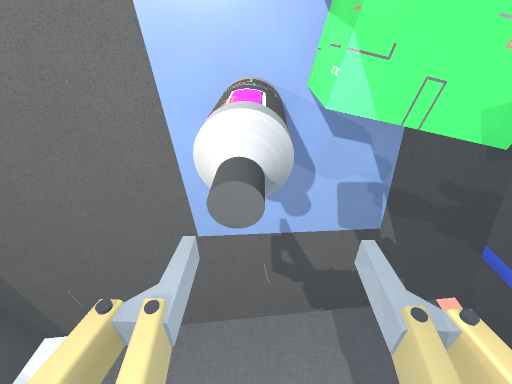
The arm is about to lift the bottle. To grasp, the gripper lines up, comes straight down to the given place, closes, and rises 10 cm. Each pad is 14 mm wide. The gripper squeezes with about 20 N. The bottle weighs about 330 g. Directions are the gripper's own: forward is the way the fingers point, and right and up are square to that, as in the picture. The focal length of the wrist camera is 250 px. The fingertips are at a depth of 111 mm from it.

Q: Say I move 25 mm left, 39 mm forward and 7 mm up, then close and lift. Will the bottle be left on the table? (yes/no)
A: no

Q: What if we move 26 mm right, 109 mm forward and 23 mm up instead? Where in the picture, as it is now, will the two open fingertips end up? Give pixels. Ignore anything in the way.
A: (259, 122) and (353, 123)

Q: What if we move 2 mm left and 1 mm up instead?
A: (194, 246) and (354, 250)
